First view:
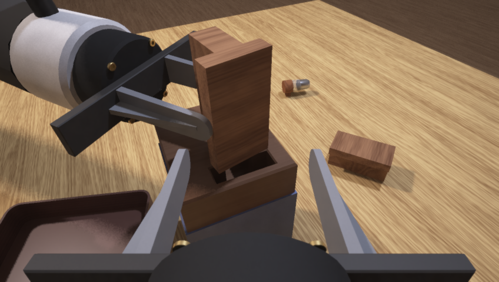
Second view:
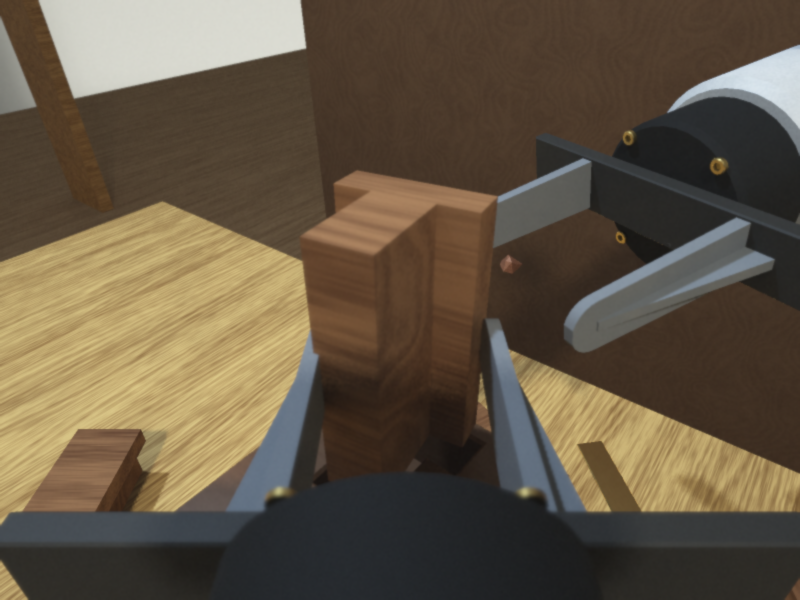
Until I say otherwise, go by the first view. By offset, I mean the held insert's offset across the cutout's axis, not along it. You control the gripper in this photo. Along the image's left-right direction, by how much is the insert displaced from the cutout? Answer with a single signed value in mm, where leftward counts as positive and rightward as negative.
+3.9 mm
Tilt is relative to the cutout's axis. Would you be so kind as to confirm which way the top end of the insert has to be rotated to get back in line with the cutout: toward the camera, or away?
Away
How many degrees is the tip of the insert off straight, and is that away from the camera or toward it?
2°, away from the camera
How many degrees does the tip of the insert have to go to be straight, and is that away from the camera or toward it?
2°, toward the camera
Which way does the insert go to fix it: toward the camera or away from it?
Toward the camera, 0.6 mm.
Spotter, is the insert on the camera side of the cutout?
No
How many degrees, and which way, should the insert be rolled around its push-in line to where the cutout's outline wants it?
12° clockwise.
